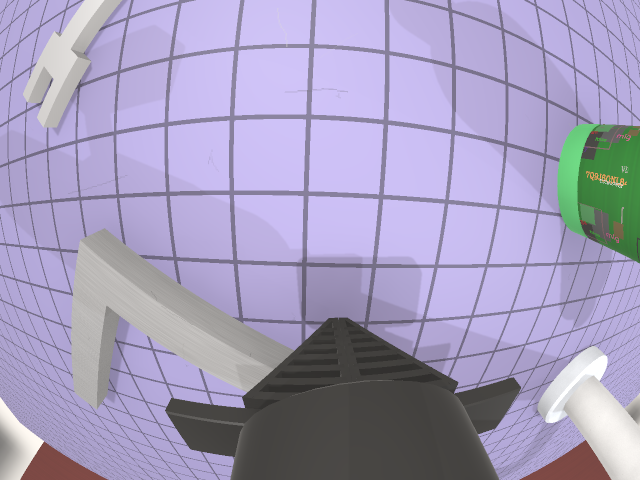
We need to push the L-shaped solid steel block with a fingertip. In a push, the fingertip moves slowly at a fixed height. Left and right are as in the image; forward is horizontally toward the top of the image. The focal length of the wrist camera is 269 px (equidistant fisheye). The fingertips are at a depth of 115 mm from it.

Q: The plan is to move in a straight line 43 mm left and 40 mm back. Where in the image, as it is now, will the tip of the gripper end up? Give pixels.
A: (253, 383)

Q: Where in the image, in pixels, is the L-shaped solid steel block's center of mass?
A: (151, 351)

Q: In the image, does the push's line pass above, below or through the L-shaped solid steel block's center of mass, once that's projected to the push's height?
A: Below it

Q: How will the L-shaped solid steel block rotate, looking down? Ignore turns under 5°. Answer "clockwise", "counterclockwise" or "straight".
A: clockwise
